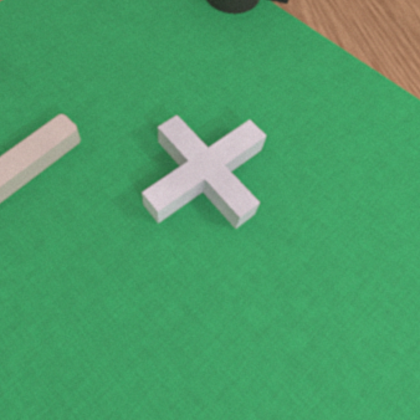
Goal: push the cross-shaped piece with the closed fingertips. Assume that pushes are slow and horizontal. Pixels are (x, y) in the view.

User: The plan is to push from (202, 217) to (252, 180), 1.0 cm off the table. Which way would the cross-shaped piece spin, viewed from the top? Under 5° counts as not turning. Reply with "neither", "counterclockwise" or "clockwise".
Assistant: counterclockwise
